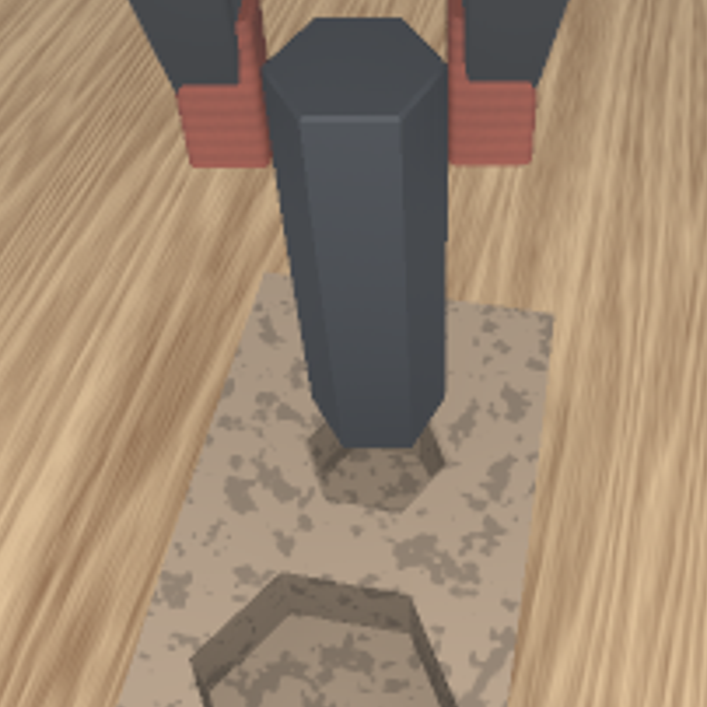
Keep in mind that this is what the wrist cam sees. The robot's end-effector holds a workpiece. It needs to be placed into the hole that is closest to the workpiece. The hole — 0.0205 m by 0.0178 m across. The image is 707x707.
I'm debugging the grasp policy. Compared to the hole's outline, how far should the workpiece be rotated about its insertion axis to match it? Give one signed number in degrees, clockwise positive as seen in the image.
10°
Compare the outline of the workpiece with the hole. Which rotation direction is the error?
Counterclockwise
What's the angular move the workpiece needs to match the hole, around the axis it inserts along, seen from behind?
10 degrees clockwise
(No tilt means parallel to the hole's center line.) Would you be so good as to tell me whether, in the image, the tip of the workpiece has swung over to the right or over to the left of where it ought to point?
It has swung 2° over to the right.
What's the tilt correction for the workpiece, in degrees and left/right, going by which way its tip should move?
2° left
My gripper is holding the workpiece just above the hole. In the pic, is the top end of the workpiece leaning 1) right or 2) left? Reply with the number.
2
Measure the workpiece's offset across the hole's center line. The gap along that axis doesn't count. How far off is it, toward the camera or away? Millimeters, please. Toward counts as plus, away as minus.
-2 mm
